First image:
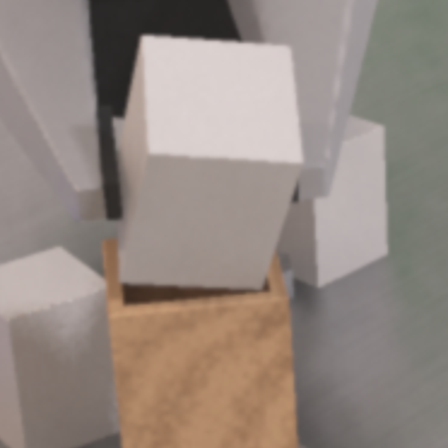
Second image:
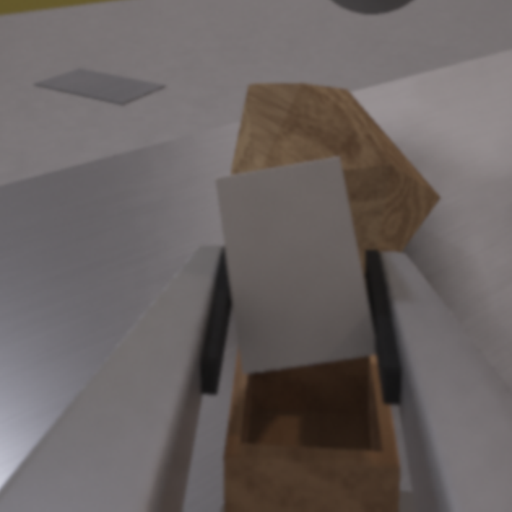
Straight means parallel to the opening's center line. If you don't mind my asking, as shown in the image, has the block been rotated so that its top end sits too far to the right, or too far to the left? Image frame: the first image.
Its top end sits 12° too far to the right.
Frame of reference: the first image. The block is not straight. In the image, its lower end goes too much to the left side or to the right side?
left
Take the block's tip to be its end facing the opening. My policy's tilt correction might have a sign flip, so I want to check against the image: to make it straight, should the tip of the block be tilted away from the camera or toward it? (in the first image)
The tip should be tilted toward the camera.
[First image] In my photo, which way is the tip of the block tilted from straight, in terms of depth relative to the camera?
Away from the camera
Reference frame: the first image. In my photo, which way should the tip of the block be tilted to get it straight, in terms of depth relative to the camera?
Toward the camera
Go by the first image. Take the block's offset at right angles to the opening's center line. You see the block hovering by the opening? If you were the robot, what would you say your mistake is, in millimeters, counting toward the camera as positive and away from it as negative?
+1 mm
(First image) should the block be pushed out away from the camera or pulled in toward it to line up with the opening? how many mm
pushed out away from the camera, 1 mm
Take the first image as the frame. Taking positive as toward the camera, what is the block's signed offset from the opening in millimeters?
+1 mm
